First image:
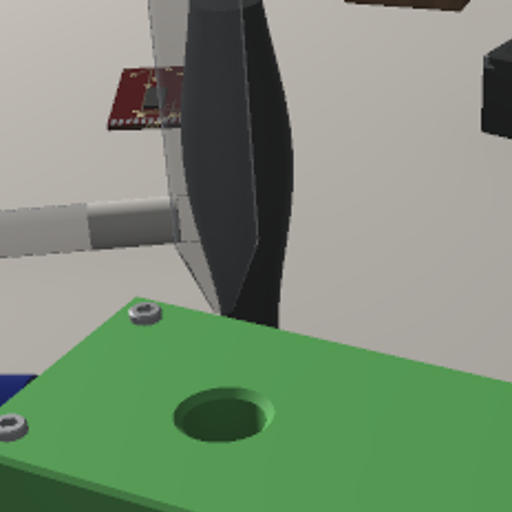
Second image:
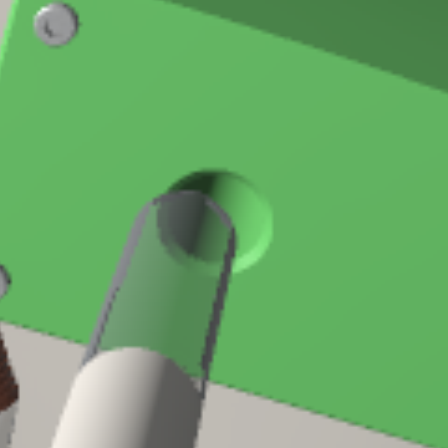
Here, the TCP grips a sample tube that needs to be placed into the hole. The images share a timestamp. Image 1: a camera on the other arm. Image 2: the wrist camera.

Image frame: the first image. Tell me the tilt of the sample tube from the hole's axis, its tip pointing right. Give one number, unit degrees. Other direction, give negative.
0.0
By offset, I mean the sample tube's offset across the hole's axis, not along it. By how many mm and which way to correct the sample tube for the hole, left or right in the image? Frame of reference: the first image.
1 mm left
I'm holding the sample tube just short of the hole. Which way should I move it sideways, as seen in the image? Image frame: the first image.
Left.
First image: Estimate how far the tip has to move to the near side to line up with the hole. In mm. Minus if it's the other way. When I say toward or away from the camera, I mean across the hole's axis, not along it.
7
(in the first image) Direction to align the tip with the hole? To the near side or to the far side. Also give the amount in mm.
7 mm to the near side
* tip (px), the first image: (223, 309)
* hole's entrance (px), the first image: (223, 414)
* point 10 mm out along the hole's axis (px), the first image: (217, 346)
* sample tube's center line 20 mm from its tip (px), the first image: (209, 159)
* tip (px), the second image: (194, 202)
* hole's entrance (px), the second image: (214, 223)
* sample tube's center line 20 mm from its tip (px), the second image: (169, 289)
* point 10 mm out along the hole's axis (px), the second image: (204, 261)
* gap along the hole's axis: 11 mm
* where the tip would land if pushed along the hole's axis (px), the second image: (207, 163)
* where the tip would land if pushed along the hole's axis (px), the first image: (229, 384)
